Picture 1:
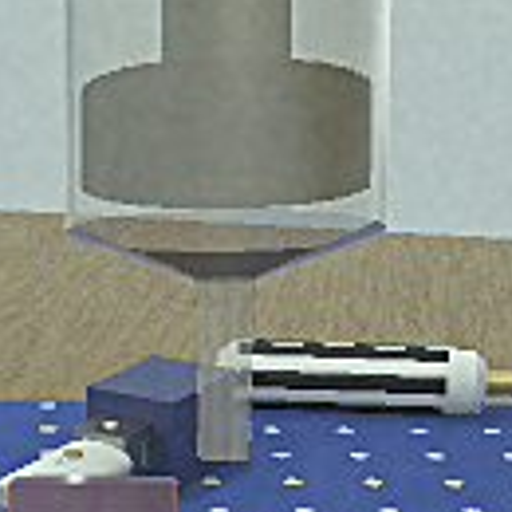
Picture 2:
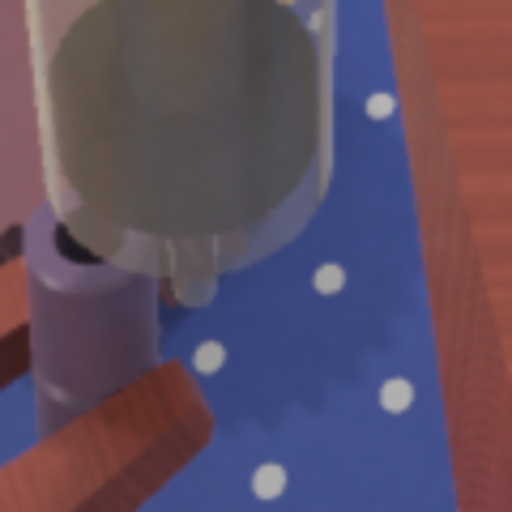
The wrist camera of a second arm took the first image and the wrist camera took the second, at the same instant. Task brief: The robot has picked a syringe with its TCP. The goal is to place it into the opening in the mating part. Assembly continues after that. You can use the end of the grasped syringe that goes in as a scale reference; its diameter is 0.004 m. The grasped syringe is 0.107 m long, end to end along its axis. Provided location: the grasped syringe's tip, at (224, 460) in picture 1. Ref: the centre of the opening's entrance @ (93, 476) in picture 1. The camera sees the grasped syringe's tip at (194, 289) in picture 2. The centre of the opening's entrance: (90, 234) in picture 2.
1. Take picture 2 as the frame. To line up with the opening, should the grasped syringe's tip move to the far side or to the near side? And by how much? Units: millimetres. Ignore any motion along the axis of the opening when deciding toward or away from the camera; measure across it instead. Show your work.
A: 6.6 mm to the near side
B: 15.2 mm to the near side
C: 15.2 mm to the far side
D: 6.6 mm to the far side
Picture 2: tip at (194, 289), opening at (90, 234)
Picture 1: tip at (224, 460), opening at (93, 476)
Let g be the gap along the axis, d the offset away from picture 2's camera, and s the offset to the right in picture 2
s ≈ 8.1 mm
In picture 2 it looks -4.6 mm out along the axis: 0.63 g + 0.77 d - 0.03 s = -4.6
In picture 1 it looks 1.1 mm out along the axis: 1.0 g - 0.01 s = 1.1
Solving: g = 1.2 mm, d = -6.6 mm
So: D

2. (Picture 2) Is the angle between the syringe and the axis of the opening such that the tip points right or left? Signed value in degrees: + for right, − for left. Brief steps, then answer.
Tip at (194, 289)
20 mm back along its center line: (186, 104)
If it were straight, that would be at (194, 103)
The difference has a component of 8.0 px left
At about 14.09 px/mm, that's 8.0 / 14.09 = 0.6 mm
Its rear end leans asin(0.6 / 20) = 2° that way, so its tip points right
So: +2

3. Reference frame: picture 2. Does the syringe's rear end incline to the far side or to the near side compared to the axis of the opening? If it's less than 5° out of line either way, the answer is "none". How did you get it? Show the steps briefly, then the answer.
If it were straight, the syringe would be seen about 38° from end-on
It's seen about 37° from end-on
Its rear end leans 38 - 37 = 1° to the near side, so its tip points to the far side
So: none

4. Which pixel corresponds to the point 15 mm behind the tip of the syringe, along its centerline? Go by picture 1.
(225, 228)

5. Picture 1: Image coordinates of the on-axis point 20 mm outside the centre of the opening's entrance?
(92, 149)

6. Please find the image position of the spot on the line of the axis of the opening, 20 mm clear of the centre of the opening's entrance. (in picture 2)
(81, 52)

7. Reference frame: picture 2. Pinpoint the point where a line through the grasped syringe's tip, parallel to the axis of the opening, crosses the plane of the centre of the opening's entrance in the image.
(195, 298)

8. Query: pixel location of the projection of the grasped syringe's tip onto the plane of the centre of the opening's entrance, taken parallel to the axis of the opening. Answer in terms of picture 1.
(223, 476)
